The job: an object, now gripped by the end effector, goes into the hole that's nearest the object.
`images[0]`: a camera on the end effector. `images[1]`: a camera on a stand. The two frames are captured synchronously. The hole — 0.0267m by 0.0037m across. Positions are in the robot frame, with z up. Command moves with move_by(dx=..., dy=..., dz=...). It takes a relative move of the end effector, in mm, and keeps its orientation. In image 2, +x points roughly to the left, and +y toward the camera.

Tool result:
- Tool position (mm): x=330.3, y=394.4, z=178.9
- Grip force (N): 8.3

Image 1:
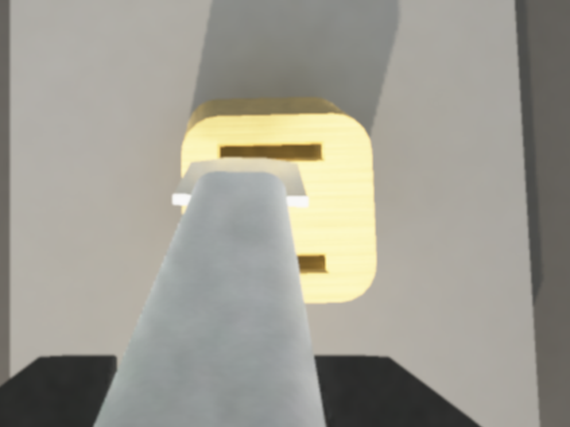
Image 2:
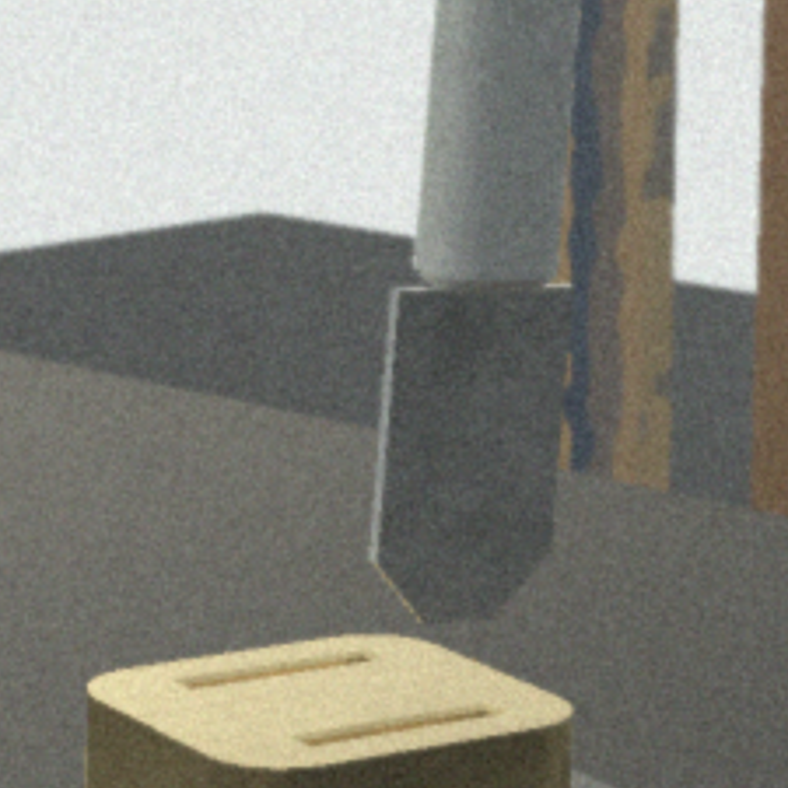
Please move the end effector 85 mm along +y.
move_by(dx=0.0, dy=85.0, dz=0.0)
